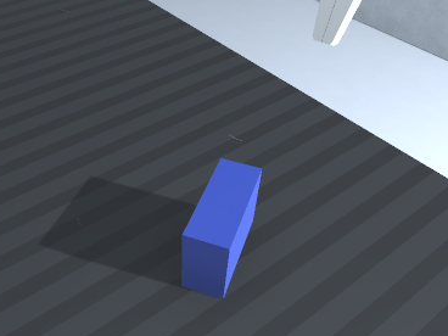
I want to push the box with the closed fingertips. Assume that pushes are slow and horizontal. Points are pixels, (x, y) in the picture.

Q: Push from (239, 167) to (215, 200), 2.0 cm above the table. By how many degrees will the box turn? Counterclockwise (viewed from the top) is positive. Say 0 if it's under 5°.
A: 7
